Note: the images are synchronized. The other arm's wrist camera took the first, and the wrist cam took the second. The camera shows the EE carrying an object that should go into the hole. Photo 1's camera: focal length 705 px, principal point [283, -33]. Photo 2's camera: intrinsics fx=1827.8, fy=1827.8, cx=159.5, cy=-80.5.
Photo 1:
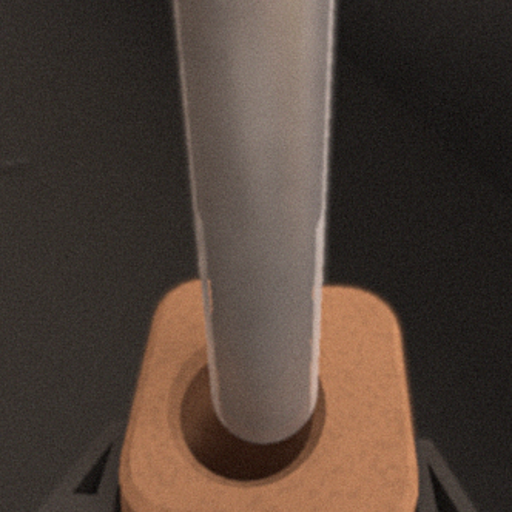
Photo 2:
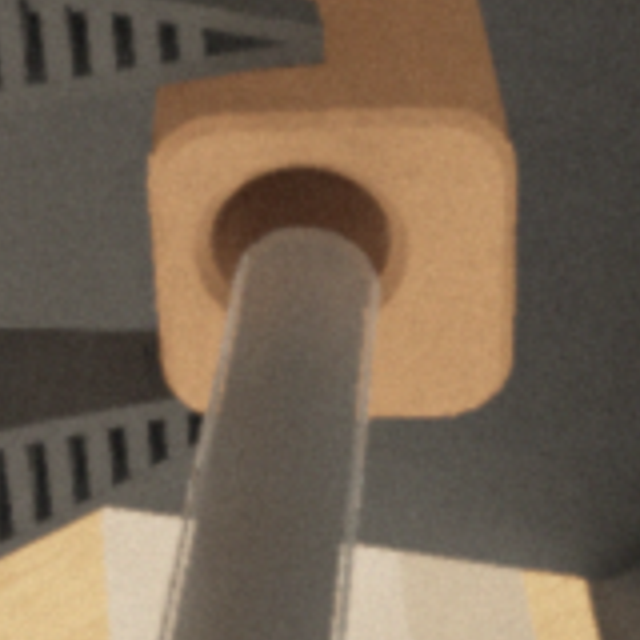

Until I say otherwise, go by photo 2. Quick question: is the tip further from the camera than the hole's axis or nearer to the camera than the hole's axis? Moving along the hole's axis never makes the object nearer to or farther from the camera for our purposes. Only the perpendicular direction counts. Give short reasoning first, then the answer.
Photo 2: tip at [308, 282], hole at [301, 251]
Photo 1: tip at [264, 389], hole at [247, 402]
Let g be the gap along the axis, d the offset away from photo 2's camera, and s the offset to the right in photo 2
s ≈ 0.6 mm
In photo 2 it looks 3.0 mm out along the axis: 0.59 g + 0.81 d = 3.0
In photo 1 it looks 2.3 mm across the axis (right is positive): 1.0 d + 0.05 s = 2.3
Solving: g = 2.0 mm, d = 2.3 mm
Answer: Further

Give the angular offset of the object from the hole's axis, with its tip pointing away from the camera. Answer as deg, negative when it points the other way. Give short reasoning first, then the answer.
If it were straight, the object would be seen about 37° from end-on
It's seen about 35° from end-on
Its rear end leans 37 - 35 = 2° nearer to the camera, so its tip points further from the camera
Answer: 2

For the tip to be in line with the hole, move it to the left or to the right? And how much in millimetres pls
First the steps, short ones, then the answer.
Tip at [308, 282], hole at [301, 251]
Gap along the axis ≈ 1.9 mm
Pushed straight in, it lands at [307, 270]
Its miss has a component of 5.6 px to the right
Scale that way ≈ 10.12 px/mm
Offset = 5.6 / 10.12 = 0.6 mm
Answer: Left, 0.6 mm

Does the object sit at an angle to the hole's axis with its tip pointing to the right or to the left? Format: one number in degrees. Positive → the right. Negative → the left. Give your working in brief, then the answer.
Tip at [308, 282]
30 mm back along its center line: [275, 489]
If it were straight, that would be at [318, 501]
The difference has a component of 42.1 px to the left
At about 11.98 px/mm, that's 42.1 / 11.98 = 3.5 mm
Its rear end leans asin(3.5 / 30) = 7° that way, so its tip points to the right
Answer: 7
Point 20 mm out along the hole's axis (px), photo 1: [250, 294]
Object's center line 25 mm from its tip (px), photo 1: [261, 270]
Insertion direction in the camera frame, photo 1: [-0.04, 0.91, 0.41]
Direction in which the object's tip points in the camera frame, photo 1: [0.00, 0.86, 0.51]
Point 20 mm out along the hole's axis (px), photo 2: [306, 386]
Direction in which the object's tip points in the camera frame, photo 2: [0.16, -0.40, 0.90]
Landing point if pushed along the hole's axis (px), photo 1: [264, 399]

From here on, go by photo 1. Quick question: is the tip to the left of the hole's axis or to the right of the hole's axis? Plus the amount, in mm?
Right, 2.3 mm

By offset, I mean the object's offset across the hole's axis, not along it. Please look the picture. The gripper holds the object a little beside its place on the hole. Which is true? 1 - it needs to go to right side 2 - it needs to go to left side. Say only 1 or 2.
2

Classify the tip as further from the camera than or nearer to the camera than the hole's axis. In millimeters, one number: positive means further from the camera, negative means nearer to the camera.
0.5
